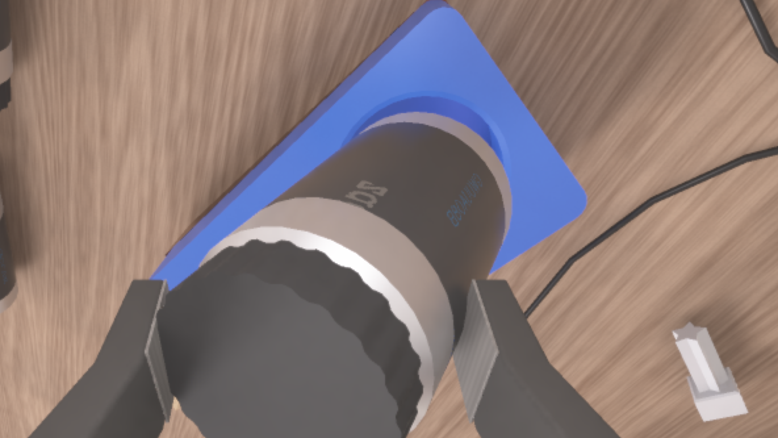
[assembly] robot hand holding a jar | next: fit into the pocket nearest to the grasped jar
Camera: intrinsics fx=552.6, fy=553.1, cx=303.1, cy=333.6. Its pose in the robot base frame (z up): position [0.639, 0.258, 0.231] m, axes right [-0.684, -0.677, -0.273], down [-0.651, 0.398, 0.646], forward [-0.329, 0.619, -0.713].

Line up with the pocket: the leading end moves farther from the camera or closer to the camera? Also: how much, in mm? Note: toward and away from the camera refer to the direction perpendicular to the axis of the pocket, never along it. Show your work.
Leading end at [418, 204], pocket at [419, 184]
Gap along the axis ≈ 31.7 mm
Pushed straight in, it lands at [415, 170]
Its miss has a component of 14.4 px closer to the camera
Scale that way ≈ 2.84 px/mm
Offset = 14.4 / 2.84 = 5.1 mm
=> farther, 5.1 mm

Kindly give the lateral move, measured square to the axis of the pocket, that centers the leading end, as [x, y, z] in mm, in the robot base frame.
[-4.7, 1.9, 0.4]

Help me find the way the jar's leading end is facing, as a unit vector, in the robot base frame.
[-0.18, -0.09, -0.98]

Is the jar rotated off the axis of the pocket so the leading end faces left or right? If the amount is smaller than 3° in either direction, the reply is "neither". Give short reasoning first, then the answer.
Leading end at [418, 204]
50 mm back along its center line: [353, 286]
If it were straight, that would be at [427, 285]
The difference has a component of 74.2 px left
At about 4.46 px/mm, that's 74.2 / 4.46 = 16.6 mm
Its rear end leans asin(16.6 / 50) = 19° that way, so its leading end points right
=> right

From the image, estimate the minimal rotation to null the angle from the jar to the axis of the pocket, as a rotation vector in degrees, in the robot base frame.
[16, -10, -2]

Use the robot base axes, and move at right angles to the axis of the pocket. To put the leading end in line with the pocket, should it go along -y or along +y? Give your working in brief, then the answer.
Move right ≈ 0.8 mm, along [-0.52, -0.84, -0.17]
Move farther from the camera ≈ 5.1 mm, along [-0.86, 0.51, 0.10]
y: 0.8 × -0.84 + 5.1 × 0.51 = 1.9 mm
=> +y

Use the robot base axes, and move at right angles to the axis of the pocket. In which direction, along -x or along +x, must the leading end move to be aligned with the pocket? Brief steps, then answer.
Move right ≈ 0.8 mm, along [-0.52, -0.84, -0.17]
Move farther from the camera ≈ 5.1 mm, along [-0.86, 0.51, 0.10]
x: 0.8 × -0.52 + 5.1 × -0.86 = -4.8 mm
=> -x

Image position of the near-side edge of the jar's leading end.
[409, 118]

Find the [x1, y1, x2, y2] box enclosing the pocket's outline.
[338, 97, 504, 258]

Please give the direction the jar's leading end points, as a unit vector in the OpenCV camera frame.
[0.45, -0.55, 0.70]

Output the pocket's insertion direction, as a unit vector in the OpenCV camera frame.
[0.13, -0.55, 0.82]

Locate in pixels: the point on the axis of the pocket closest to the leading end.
[423, 219]
